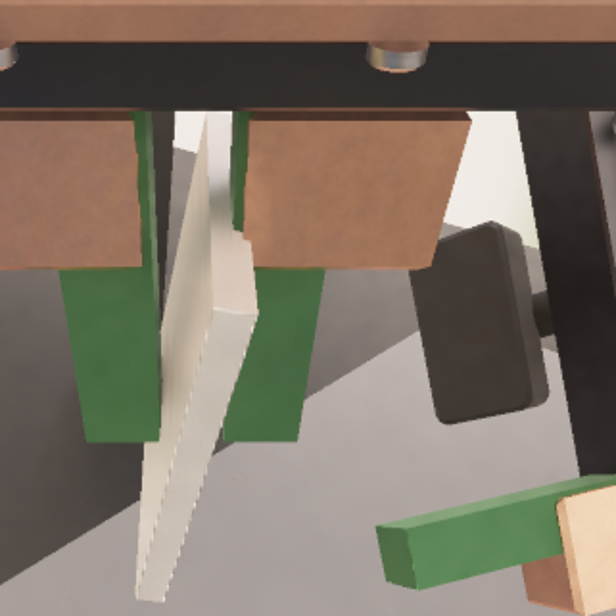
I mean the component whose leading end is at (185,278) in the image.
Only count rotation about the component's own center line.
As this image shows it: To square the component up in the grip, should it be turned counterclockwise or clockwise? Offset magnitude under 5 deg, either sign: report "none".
counterclockwise
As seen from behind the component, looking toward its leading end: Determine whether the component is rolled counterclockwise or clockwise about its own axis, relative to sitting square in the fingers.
clockwise
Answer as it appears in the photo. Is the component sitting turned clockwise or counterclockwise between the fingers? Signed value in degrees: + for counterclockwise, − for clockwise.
-12
